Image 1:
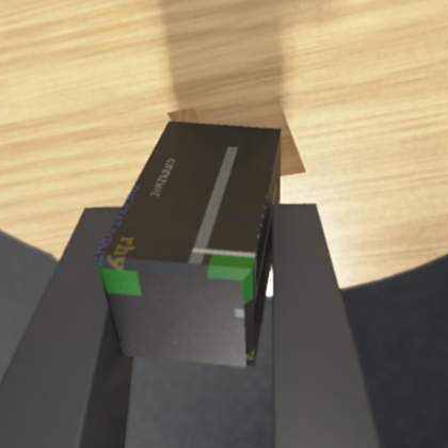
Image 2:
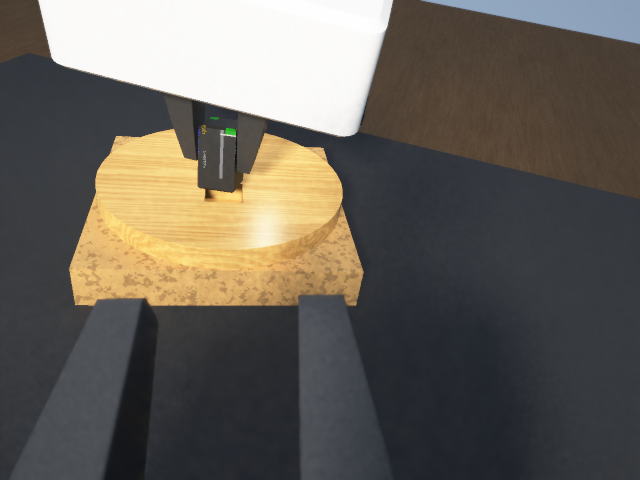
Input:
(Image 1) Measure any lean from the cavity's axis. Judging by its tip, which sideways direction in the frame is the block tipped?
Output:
Right
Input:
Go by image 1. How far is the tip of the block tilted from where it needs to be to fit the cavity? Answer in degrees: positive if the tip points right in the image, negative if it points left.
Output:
+4°
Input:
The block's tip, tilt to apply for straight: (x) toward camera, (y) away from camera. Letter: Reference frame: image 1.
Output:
x
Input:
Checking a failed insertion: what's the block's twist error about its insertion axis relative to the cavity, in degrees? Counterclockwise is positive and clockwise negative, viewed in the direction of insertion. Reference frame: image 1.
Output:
-17°
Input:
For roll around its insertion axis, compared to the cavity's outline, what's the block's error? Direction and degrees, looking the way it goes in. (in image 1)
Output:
Clockwise 17°
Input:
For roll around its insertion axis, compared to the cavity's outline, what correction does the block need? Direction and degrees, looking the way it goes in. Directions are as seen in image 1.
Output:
Counterclockwise 17°
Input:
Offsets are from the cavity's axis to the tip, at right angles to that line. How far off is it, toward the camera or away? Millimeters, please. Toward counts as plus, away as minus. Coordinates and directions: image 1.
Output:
-1.5 mm
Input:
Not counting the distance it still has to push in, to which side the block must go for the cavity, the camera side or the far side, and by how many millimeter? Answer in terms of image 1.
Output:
To the camera side, 1.5 mm.
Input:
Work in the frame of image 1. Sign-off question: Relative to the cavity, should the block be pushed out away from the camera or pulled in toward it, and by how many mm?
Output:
In toward the camera, 1.5 mm
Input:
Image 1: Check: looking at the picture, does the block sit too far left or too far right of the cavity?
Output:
Too far left
